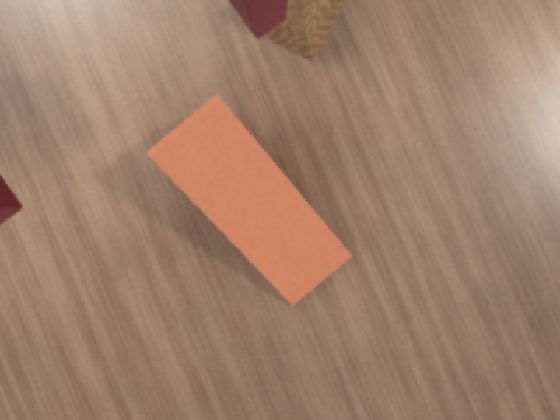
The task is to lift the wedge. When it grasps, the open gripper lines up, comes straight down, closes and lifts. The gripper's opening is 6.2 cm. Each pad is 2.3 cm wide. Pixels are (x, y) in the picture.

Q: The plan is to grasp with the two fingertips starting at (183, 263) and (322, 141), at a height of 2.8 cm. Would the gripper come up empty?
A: No.
